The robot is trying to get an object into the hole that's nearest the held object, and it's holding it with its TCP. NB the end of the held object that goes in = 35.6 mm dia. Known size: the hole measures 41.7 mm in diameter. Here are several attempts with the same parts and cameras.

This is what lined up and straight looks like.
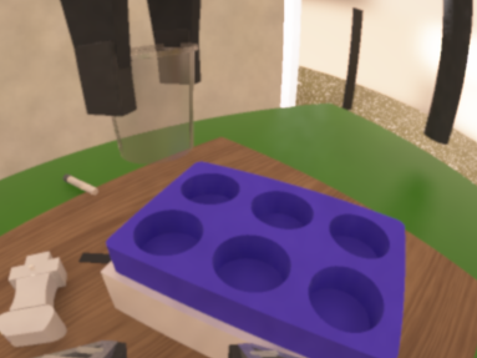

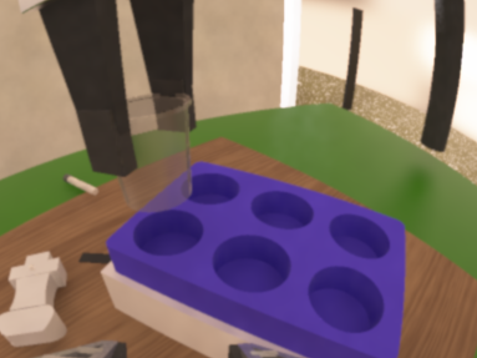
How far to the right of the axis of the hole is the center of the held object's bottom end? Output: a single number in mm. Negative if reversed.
-2.5

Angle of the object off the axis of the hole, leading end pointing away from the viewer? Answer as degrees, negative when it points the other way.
-2
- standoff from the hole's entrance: 27.6 mm

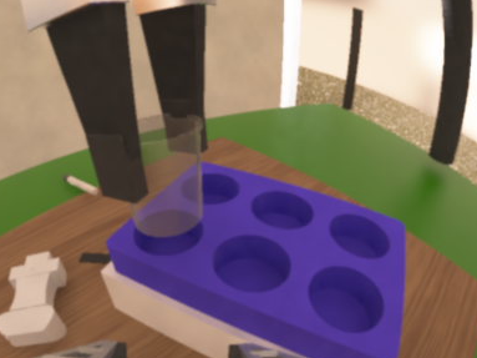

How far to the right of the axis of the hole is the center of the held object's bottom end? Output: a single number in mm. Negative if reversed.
1.3

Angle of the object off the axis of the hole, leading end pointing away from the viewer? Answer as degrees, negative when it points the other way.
-4
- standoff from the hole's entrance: 18.9 mm

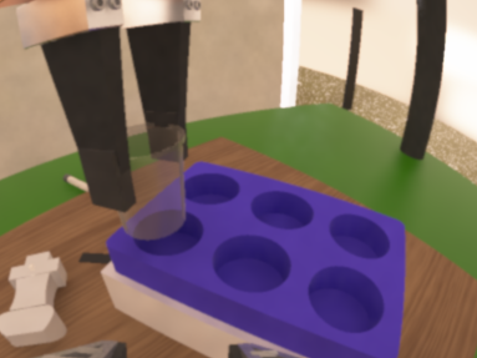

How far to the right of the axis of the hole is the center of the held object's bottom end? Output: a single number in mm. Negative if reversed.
-6.8
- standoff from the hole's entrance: 11.6 mm

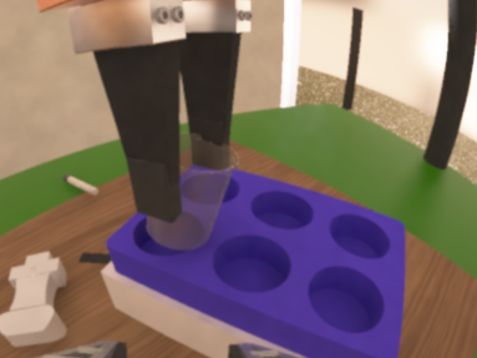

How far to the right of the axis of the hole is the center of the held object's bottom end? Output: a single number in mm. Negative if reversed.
6.1
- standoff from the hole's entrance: 6.1 mm

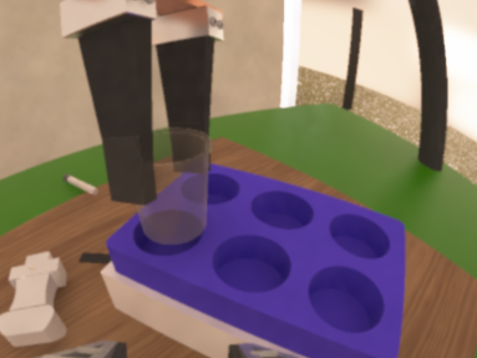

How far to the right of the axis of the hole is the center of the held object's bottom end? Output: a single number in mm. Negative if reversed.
4.1

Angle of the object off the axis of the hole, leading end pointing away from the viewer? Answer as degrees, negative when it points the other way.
0
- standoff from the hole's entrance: 7.9 mm

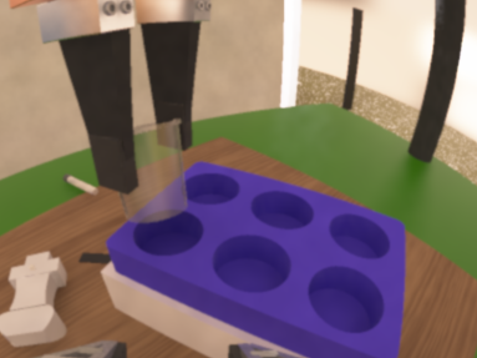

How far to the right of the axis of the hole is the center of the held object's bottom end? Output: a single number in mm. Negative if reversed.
-4.7

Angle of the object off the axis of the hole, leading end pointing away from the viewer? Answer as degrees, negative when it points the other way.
-17
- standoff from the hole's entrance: 13.0 mm

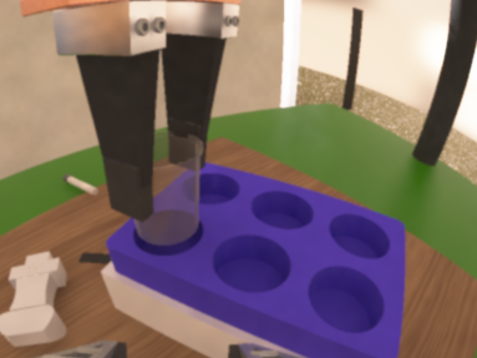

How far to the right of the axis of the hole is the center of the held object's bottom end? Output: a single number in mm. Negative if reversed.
0.2

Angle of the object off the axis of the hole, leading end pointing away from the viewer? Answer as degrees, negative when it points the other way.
0
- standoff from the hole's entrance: 4.9 mm
